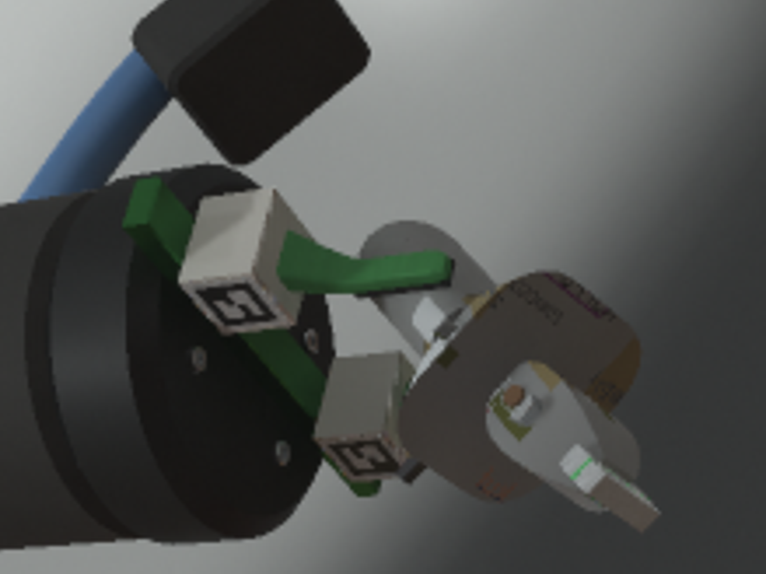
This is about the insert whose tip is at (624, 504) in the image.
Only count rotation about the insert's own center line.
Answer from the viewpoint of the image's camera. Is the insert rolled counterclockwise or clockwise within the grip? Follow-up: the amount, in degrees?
counterclockwise, 12.1°

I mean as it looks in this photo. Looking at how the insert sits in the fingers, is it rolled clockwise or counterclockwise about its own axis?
counterclockwise

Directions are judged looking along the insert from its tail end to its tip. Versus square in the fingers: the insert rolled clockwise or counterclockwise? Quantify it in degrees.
clockwise, 12.1°

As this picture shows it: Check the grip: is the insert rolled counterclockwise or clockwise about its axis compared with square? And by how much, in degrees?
counterclockwise, 12.1°
